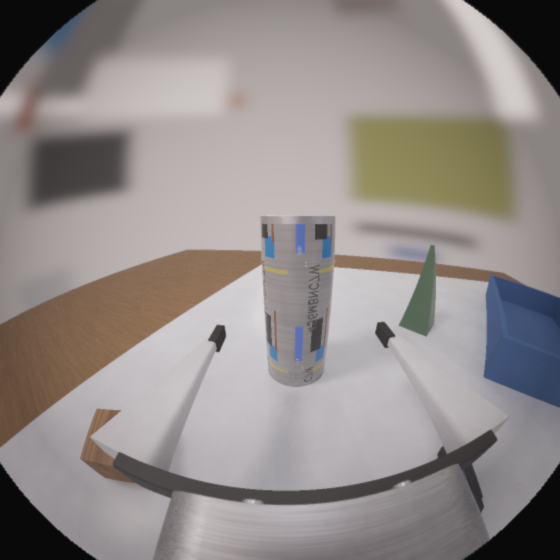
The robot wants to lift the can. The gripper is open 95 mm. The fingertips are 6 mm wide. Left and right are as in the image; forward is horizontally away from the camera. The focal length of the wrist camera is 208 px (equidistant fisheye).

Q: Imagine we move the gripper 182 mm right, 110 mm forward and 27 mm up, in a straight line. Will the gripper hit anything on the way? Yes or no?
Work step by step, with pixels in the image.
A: Path of the gripper's tip: (302, 331) to (431, 254)
Height above the table: 67 mm to 94 mm
After 39 mm, a finger hits the can at (277, 314).
Answer: Yes
